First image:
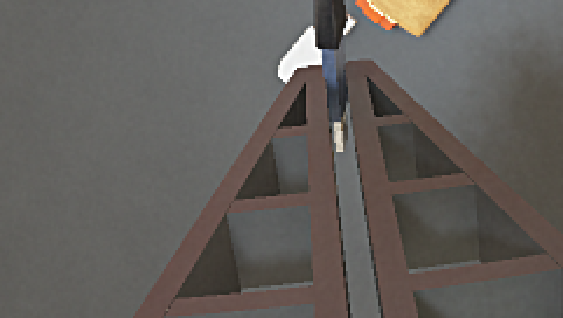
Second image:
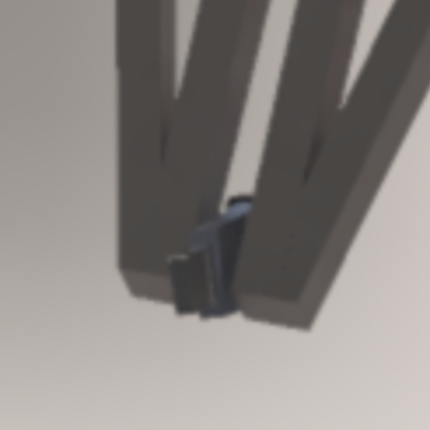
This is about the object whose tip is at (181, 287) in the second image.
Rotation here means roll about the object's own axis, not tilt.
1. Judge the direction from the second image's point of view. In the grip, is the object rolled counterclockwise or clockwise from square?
counterclockwise

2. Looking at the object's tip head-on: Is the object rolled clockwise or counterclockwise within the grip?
counterclockwise

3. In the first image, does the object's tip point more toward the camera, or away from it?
away
